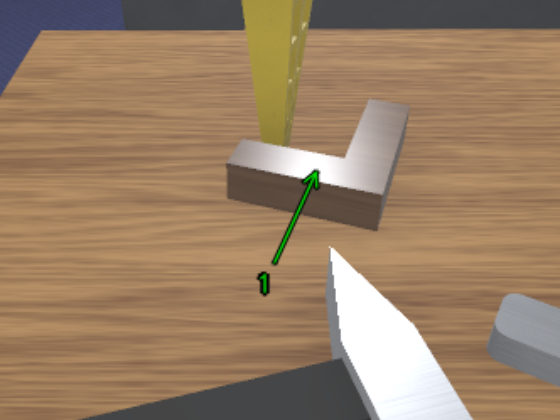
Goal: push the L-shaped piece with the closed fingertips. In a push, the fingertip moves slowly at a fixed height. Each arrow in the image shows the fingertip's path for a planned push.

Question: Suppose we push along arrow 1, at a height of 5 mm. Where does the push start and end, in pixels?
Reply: From (274, 262) to (316, 172)

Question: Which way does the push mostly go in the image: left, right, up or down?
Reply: up

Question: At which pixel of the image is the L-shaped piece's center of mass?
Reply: (339, 166)

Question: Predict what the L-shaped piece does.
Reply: It slides, and turns clockwise by about 10° (seen from above).
